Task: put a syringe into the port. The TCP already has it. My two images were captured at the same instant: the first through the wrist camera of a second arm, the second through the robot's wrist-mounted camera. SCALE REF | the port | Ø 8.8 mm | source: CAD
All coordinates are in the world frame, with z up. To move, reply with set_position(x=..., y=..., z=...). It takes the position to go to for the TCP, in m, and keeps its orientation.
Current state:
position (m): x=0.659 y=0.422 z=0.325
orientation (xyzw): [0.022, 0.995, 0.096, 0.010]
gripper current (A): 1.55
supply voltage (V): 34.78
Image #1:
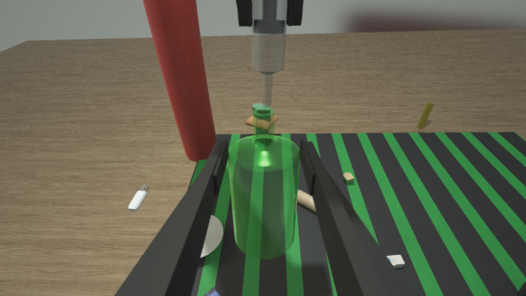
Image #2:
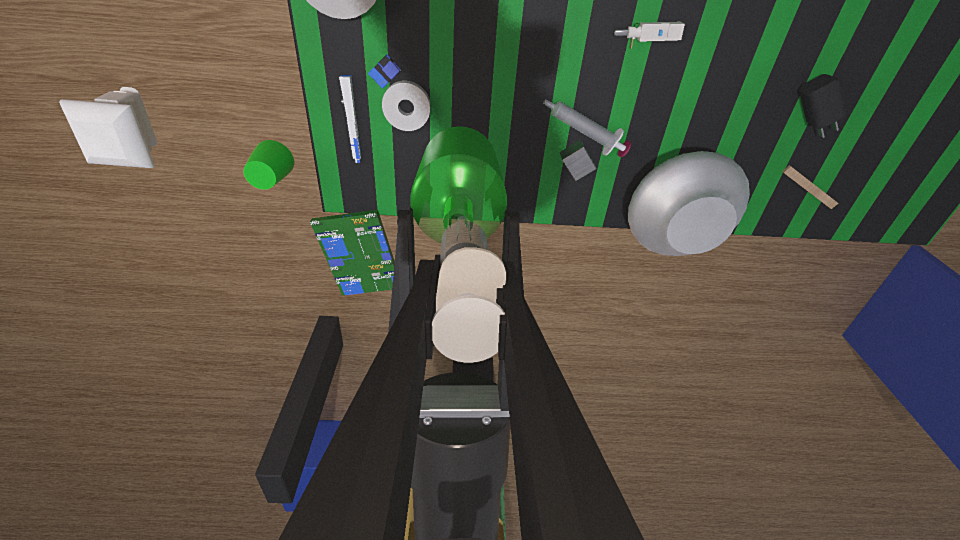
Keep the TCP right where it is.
set_position(x=0.659, y=0.422, z=0.325)
